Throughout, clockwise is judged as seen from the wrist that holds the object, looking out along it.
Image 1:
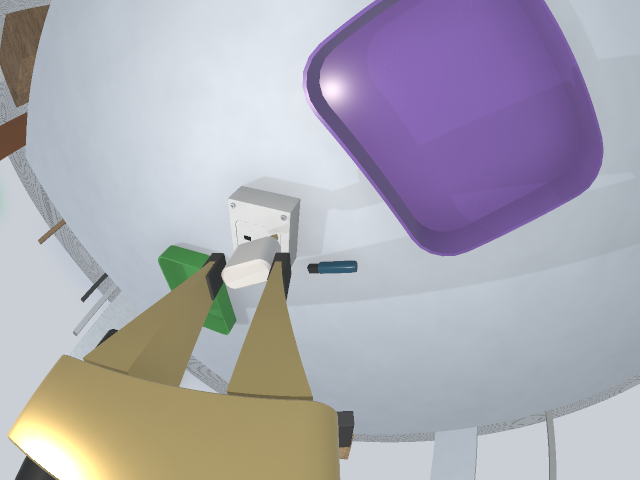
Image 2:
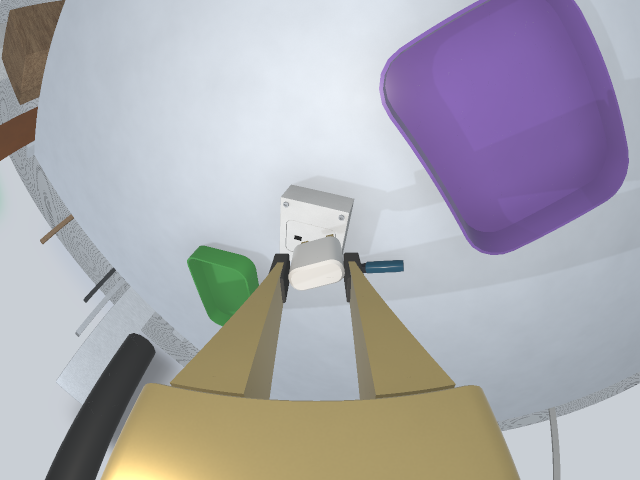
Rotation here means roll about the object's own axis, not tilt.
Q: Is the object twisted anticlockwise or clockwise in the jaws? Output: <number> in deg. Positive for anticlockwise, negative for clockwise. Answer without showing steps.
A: +15.8

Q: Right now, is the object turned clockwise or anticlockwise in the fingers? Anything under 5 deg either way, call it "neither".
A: anticlockwise
